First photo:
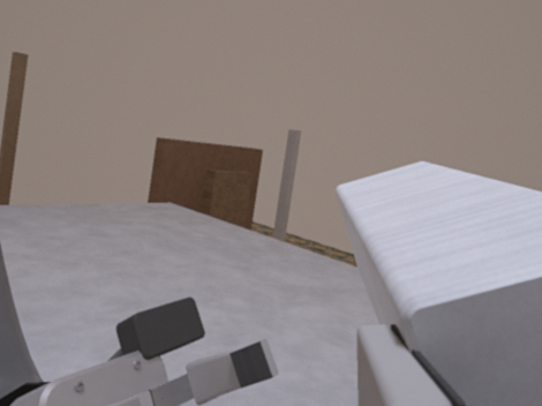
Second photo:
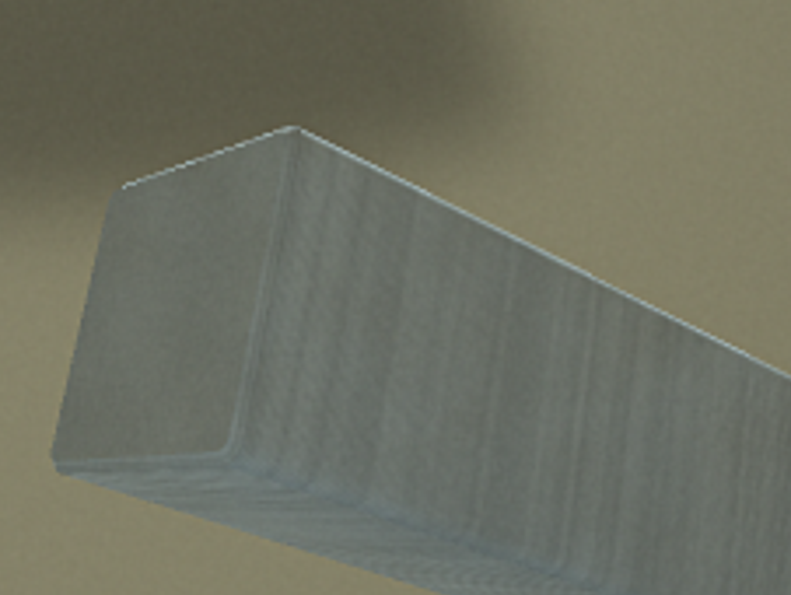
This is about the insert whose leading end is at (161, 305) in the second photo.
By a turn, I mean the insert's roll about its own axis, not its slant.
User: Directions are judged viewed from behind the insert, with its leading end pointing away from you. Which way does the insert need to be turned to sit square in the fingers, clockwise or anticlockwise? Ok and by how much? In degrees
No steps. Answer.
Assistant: clockwise, 16°
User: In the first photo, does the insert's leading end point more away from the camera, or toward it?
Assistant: away
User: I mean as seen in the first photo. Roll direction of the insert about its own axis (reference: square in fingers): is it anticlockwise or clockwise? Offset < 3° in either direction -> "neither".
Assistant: anticlockwise
